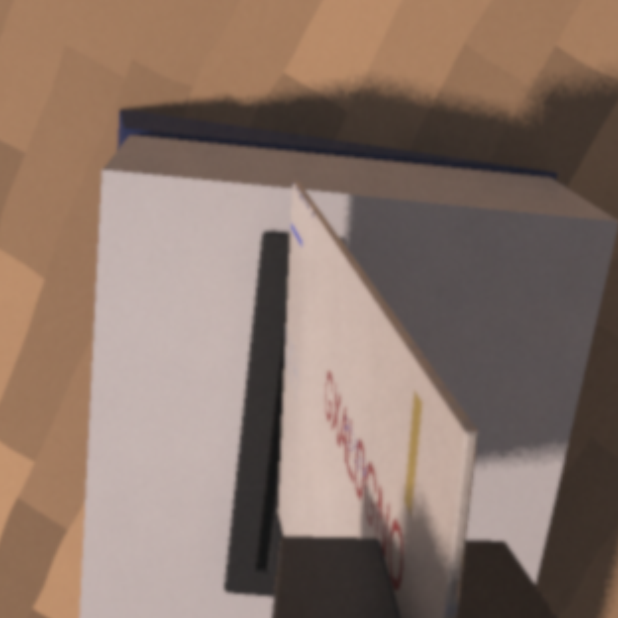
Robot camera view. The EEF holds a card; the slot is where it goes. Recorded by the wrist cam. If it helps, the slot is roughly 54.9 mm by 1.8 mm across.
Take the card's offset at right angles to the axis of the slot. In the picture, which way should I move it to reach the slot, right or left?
left

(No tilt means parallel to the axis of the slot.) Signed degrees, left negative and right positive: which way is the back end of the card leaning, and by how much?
+5°

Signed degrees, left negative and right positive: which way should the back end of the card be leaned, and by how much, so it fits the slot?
-5°

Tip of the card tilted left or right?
Left

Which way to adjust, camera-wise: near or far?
Far.

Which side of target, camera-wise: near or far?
Near.

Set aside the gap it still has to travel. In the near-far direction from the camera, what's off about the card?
It's too near the camera.

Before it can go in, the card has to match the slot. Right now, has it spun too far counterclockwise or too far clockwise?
counterclockwise
